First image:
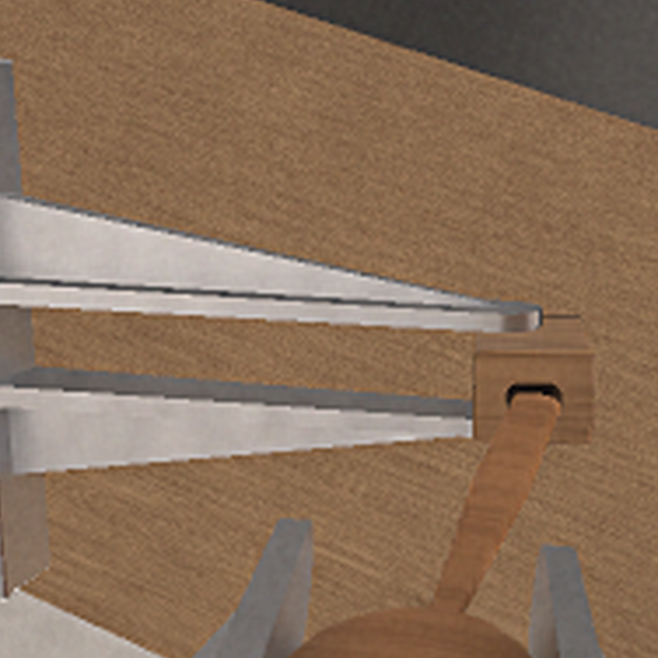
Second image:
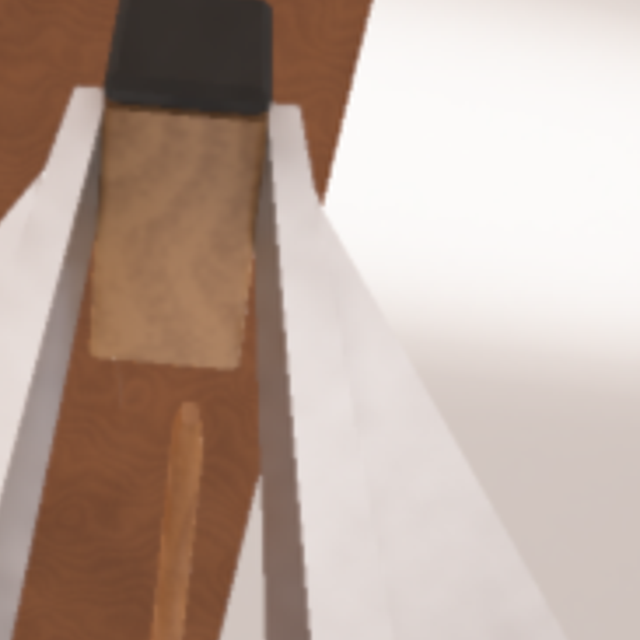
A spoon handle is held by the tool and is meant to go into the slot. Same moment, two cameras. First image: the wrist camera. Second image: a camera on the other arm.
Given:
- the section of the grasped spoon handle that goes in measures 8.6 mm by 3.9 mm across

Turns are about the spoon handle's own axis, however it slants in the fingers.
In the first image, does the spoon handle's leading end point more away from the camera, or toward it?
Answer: away
